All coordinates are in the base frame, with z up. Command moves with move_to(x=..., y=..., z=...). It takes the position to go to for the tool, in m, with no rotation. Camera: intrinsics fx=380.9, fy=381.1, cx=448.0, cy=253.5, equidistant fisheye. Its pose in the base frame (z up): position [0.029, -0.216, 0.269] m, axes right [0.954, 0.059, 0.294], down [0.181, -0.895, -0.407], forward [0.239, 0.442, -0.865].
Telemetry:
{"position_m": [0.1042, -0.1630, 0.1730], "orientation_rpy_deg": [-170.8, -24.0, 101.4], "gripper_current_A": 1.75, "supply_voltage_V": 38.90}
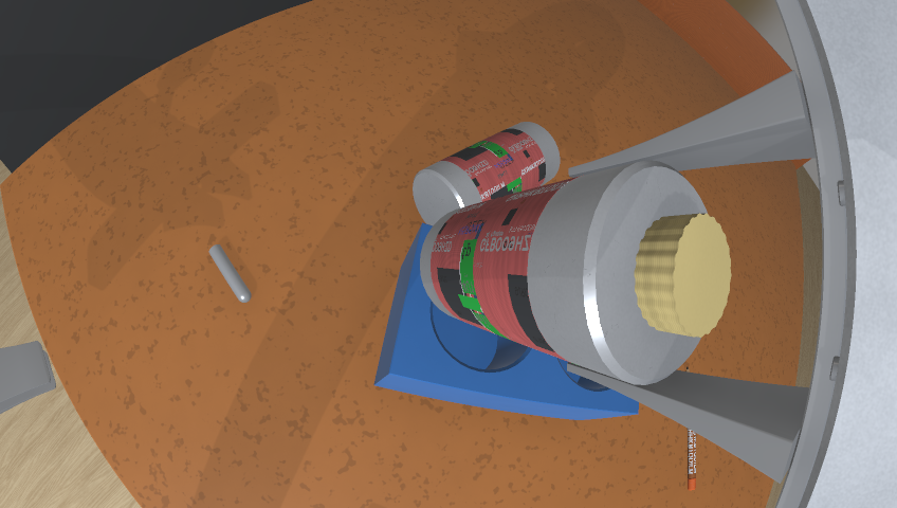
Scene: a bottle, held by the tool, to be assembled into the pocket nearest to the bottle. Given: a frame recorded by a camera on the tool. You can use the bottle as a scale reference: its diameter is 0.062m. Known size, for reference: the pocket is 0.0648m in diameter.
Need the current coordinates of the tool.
[0.1042, -0.1630, 0.1730]
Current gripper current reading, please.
1.75 A
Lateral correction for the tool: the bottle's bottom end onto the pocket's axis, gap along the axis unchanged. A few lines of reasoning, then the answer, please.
Now at [0.1042, -0.1630, 0.1730]
Move by [0.0170, -0.0205, 0.0000]
x: 0.1042 + 0.0170 = 0.1212
y: -0.1630 - 0.0205 = -0.1835
z: 0.1730 + 0.0000 = 0.1730
=> move_to(x=0.1212, y=-0.1835, z=0.1730)
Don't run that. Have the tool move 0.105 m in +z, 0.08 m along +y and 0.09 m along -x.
move_to(x=0.0142, y=-0.0830, z=0.2780)
